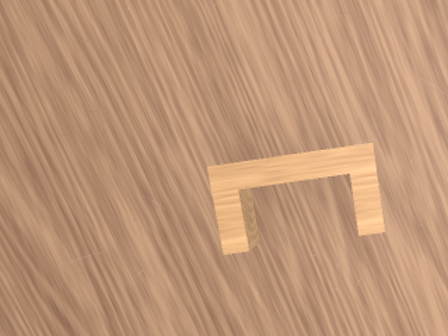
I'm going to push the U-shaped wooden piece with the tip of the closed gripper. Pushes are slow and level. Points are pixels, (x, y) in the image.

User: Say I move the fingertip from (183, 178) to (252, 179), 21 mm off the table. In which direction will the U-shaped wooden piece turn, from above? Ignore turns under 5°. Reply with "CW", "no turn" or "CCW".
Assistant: no turn
